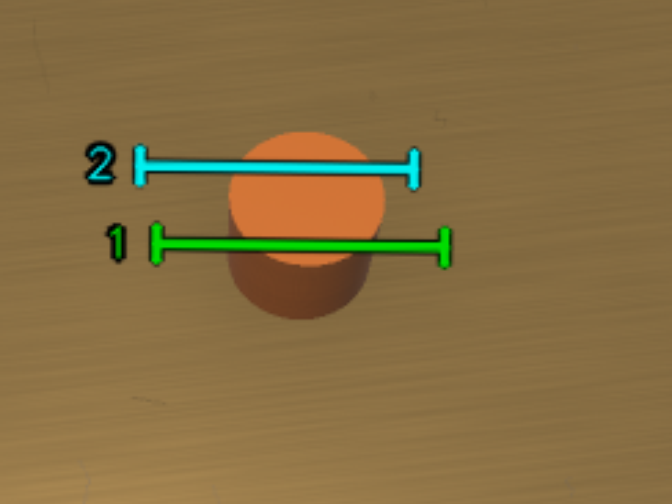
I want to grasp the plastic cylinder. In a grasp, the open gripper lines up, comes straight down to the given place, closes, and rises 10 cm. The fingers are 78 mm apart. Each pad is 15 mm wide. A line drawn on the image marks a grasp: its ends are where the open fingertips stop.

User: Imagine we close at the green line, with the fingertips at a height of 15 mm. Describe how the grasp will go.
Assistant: It's held firmly, and lifts cleanly.
